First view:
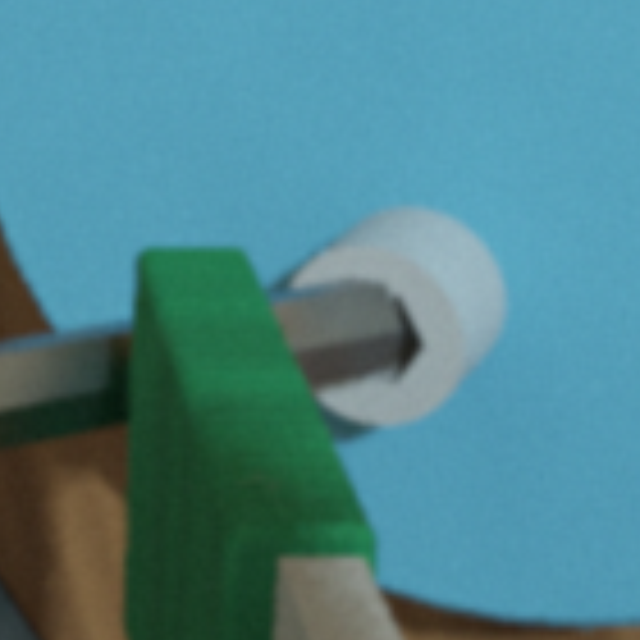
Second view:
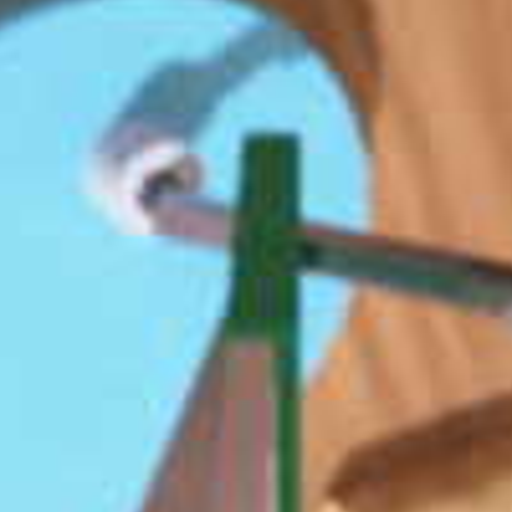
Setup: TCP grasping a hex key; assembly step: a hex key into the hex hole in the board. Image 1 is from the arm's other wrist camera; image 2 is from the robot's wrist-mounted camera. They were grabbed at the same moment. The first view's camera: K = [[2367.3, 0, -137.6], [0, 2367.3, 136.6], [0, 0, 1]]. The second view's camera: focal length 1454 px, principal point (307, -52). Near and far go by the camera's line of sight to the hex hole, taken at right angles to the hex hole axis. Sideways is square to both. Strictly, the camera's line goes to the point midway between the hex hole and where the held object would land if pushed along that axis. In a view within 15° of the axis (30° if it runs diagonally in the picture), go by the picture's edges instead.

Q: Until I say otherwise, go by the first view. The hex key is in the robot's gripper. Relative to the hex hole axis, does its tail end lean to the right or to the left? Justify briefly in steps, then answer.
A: Tip at (377, 322)
20 mm back along its center line: (85, 379)
If it were straight, that would be at (249, 443)
The difference has a component of 194.7 px to the left
At about 17.13 px/mm, that's 194.7 / 17.13 = 11.4 mm
Its tail end leans asin(11.4 / 20) = 35° that way, so its tip points to the right
Answer: Left
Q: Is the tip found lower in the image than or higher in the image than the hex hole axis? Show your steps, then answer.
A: Tip at (377, 322), hex hole at (371, 335)
Gap along the axis ≈ 1.9 mm
Pushed straight in, it lands at (387, 312)
Its miss has a component of 26.3 px toward the top of the picture
Scale that way ≈ 15.3 px/mm
Offset = 26.3 / 15.3 = 1.7 mm
Answer: Higher
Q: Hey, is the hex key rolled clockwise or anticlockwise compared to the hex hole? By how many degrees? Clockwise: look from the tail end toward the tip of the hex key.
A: Anticlockwise, 13 degrees
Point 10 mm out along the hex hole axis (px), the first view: (311, 392)
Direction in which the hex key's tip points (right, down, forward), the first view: [0.91, -0.13, 0.39]
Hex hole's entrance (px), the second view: (160, 191)
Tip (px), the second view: (161, 214)
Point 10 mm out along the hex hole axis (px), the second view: (201, 229)
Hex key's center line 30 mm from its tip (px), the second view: (412, 270)
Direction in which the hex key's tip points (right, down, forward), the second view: [-0.91, -0.13, 0.39]
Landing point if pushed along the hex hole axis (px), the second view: (154, 207)
